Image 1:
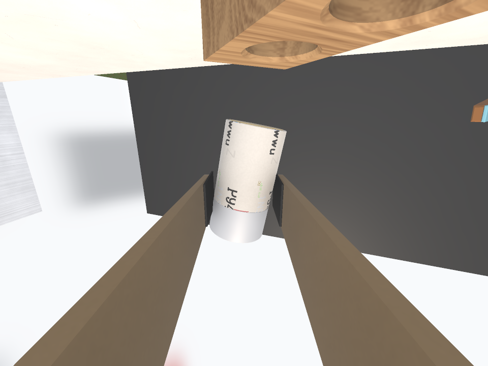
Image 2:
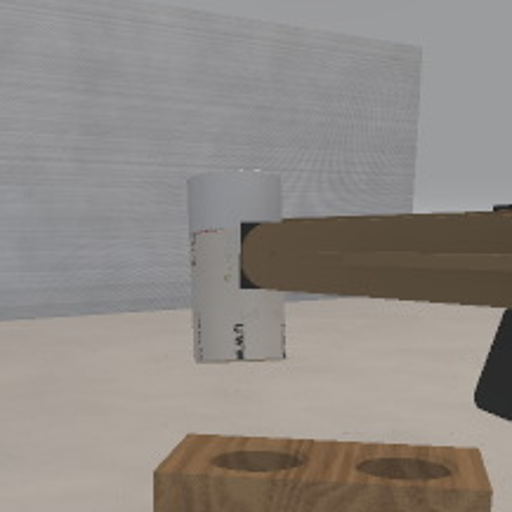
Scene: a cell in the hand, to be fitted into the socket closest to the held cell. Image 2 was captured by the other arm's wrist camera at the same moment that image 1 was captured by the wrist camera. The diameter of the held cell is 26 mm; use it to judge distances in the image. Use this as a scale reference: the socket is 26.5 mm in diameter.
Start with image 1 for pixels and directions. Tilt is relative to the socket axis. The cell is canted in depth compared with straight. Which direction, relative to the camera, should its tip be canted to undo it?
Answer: Toward the camera
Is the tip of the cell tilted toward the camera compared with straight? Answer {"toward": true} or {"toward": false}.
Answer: {"toward": false}
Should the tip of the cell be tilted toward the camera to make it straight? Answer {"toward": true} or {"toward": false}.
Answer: {"toward": true}
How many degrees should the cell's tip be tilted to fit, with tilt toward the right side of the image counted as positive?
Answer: -10.4°
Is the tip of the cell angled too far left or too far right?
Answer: Too far right
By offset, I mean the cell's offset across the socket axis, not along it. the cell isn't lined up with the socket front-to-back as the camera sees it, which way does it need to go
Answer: forward, toward the camera
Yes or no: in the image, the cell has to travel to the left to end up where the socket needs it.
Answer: No
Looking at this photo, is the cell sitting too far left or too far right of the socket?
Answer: It's sitting too far left.
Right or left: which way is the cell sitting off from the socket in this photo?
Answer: left
